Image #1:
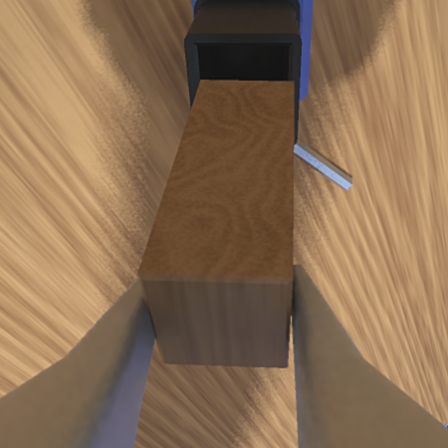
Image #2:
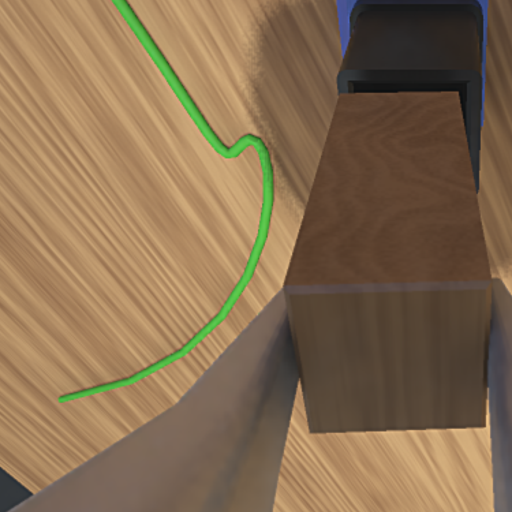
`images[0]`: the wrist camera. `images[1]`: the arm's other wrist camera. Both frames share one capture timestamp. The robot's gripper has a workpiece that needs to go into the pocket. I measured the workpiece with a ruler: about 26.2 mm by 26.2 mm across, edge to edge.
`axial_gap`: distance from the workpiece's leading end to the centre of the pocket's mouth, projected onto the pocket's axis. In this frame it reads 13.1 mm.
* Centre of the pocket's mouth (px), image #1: (244, 94)
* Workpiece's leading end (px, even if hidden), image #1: (248, 123)
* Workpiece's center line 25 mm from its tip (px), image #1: (242, 169)
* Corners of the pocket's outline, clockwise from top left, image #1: (196, 47), (289, 47), (286, 136), (204, 136)
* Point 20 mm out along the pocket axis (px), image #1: (242, 119)
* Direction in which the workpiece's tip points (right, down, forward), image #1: [0.04, -0.73, 0.69]
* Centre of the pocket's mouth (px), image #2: (411, 138)
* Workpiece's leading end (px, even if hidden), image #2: (401, 147)
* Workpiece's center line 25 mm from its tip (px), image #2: (400, 194)
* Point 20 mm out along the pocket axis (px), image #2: (408, 178)
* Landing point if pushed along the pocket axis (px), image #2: (404, 123)
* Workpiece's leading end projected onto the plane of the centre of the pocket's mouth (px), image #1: (249, 107)
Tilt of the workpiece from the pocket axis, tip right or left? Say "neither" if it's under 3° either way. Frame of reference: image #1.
neither
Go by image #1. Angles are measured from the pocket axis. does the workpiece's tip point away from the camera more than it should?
no
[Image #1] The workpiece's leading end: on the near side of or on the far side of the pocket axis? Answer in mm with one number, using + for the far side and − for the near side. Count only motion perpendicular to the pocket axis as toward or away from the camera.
4
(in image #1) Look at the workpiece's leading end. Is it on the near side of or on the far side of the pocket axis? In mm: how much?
4 mm to the far side
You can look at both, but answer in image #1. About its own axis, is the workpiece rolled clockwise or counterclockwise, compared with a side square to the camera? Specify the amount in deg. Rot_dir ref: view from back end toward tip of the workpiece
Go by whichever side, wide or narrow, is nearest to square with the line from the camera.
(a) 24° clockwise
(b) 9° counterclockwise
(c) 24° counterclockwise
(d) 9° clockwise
b
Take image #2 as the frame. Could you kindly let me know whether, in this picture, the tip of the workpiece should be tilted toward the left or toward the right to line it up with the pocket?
The tip should be tilted toward the right.
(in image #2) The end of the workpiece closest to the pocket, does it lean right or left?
It leans left.
